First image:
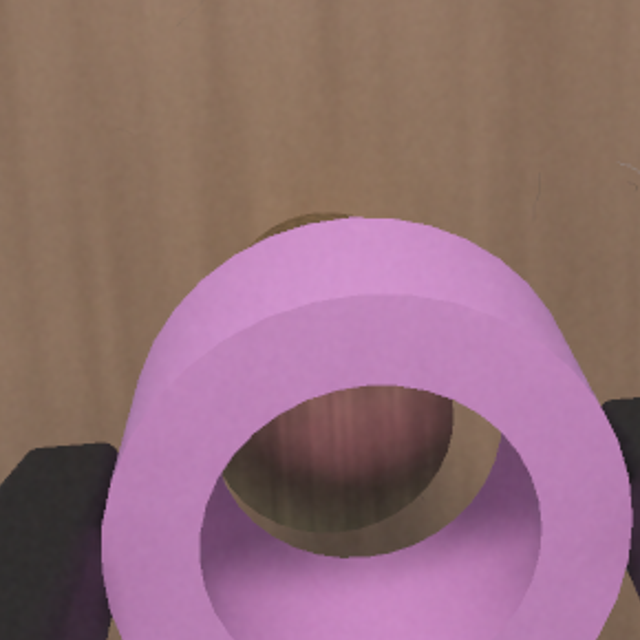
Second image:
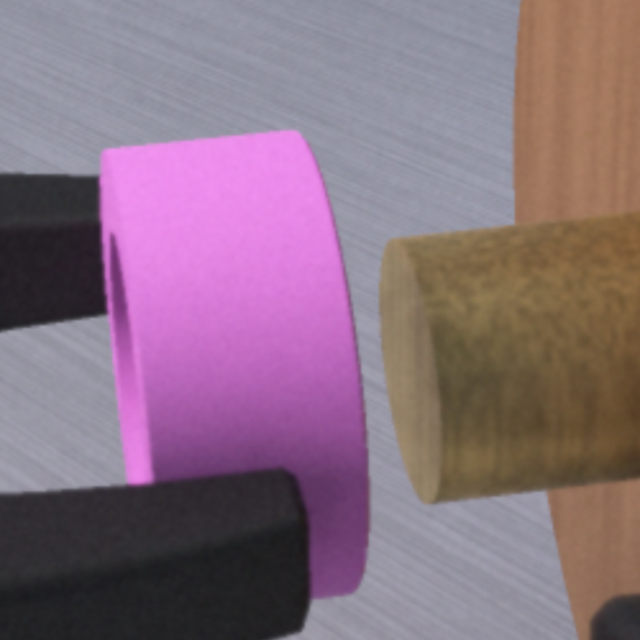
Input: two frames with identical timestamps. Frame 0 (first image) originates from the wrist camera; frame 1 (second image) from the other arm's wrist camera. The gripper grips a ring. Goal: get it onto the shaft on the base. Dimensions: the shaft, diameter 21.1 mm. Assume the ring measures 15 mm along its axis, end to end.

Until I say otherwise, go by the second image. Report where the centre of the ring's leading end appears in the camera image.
[320, 357]
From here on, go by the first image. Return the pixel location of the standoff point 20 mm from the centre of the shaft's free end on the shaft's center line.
[343, 567]
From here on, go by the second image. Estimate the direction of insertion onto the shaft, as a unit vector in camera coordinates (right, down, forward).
[0.99, -0.10, 0.09]
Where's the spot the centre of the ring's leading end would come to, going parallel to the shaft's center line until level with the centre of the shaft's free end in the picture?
[414, 347]
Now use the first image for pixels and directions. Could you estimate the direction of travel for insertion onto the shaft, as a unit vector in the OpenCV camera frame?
[-0.11, -0.20, 0.97]
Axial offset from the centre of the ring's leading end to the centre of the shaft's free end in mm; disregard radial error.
7.5 mm
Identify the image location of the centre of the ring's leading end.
[359, 429]
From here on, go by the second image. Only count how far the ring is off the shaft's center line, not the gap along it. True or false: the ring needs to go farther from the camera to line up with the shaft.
True
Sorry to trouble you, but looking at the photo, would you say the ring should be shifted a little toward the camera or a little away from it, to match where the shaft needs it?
away
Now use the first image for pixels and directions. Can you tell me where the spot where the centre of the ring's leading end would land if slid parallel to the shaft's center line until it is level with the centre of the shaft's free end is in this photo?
[354, 385]
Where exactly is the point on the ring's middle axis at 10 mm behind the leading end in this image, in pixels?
[368, 500]
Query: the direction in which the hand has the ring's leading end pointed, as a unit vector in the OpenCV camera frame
[-0.11, -0.20, 0.97]
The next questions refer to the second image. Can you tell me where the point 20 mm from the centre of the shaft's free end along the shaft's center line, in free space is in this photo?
[159, 398]
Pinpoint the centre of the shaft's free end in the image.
[408, 370]
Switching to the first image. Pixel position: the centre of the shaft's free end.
[333, 423]
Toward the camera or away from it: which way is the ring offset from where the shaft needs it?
Toward
